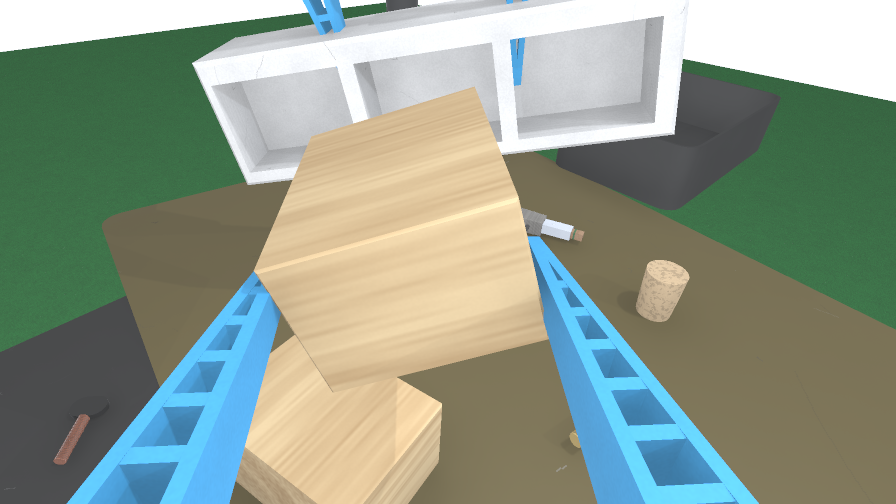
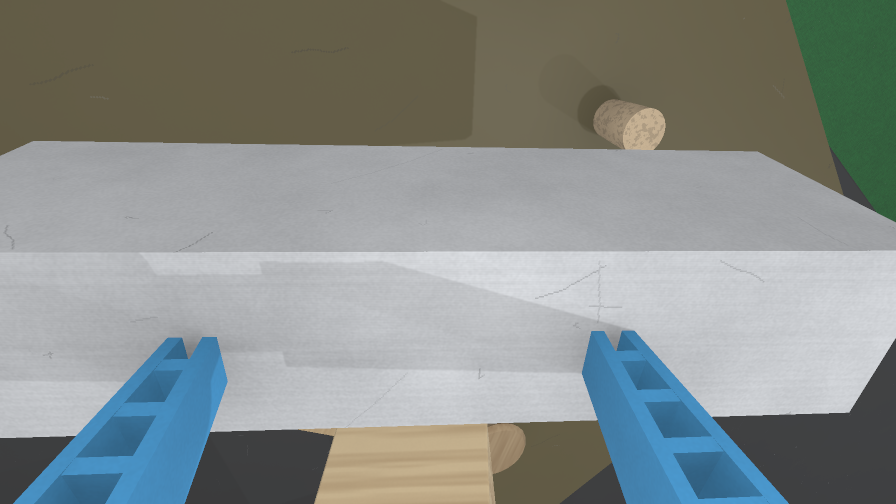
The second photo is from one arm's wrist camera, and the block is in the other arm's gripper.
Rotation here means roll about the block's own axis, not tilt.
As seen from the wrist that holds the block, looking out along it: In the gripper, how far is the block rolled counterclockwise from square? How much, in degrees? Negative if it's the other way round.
17.4
